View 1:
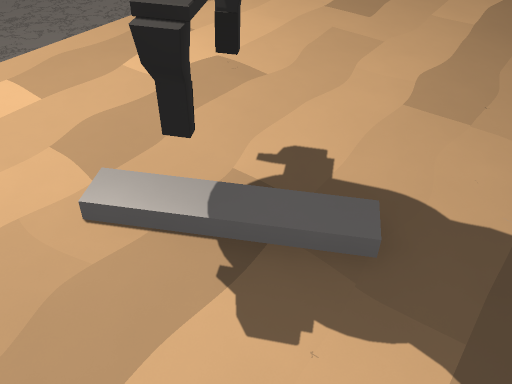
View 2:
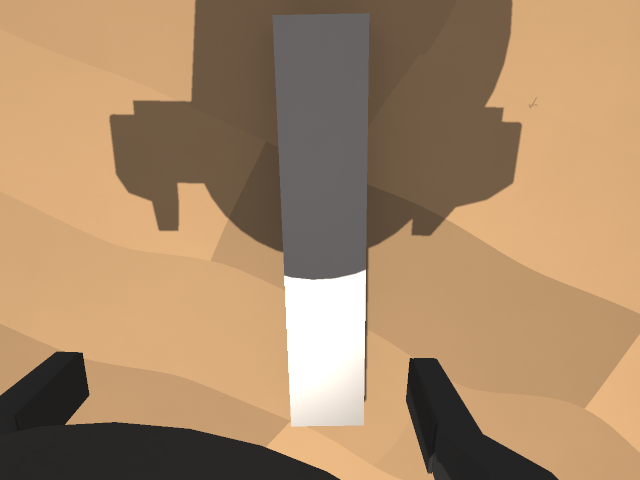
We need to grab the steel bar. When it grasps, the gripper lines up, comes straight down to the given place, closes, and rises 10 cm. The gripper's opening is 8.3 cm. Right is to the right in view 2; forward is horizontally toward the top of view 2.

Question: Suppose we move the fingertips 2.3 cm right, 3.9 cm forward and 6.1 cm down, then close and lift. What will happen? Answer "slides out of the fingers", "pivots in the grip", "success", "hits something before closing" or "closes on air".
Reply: success

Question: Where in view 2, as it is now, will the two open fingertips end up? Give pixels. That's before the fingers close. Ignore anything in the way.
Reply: [219, 185] and [441, 190]

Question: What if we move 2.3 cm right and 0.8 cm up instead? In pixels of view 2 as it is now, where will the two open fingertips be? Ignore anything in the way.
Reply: [164, 393] and [509, 399]

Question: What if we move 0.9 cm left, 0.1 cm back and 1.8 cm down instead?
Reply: [90, 342] and [365, 346]
